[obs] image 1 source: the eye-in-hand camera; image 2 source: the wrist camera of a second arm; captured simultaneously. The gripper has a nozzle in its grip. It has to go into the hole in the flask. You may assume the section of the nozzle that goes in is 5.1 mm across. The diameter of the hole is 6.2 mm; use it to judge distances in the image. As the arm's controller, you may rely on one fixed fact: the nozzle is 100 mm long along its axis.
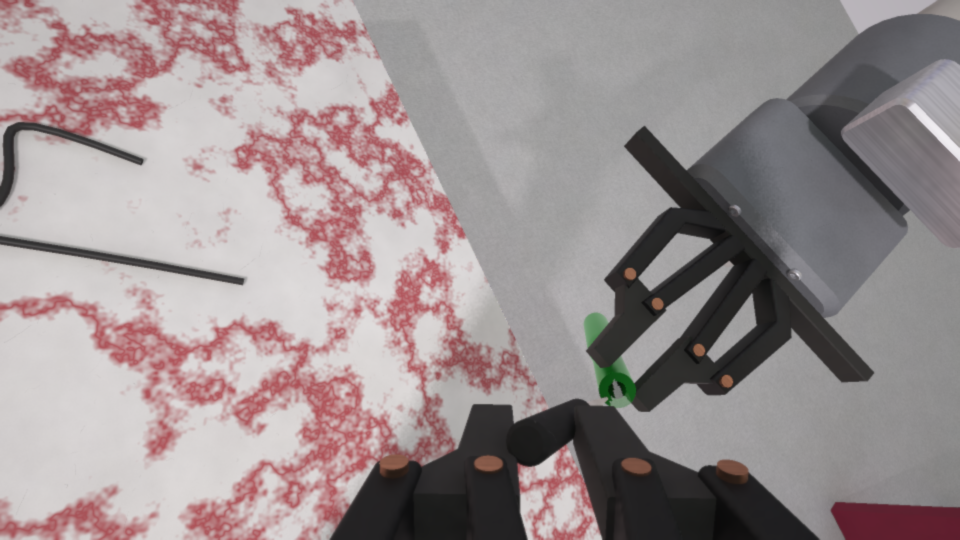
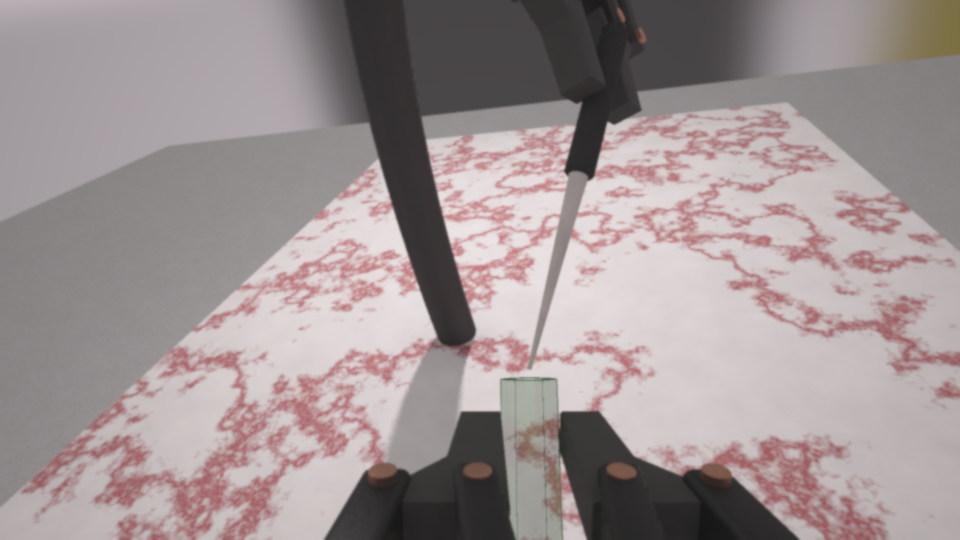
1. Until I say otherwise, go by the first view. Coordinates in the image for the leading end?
(606, 398)
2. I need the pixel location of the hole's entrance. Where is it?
(617, 390)
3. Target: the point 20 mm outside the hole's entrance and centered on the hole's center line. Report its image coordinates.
(622, 407)
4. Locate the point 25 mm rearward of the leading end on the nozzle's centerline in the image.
(595, 405)
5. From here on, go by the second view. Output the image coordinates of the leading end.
(529, 369)
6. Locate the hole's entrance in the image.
(528, 379)
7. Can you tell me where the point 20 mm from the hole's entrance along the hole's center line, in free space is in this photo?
(526, 291)
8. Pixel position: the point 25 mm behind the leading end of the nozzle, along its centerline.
(554, 270)
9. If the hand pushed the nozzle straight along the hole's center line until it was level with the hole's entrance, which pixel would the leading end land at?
(529, 380)
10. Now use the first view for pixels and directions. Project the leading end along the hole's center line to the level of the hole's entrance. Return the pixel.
(606, 396)
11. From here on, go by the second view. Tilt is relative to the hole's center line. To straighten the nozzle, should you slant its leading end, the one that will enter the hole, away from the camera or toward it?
away
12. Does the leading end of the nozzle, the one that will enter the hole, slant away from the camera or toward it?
toward
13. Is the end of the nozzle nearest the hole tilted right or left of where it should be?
left
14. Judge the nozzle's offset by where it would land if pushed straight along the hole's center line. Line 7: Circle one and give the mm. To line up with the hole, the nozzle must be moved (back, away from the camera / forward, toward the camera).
Forward, toward the camera, 5 mm
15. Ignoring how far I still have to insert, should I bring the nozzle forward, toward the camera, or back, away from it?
I should bring it forward.
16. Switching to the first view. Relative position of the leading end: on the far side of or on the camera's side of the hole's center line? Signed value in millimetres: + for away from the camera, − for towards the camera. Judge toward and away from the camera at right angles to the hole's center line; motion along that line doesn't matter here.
1
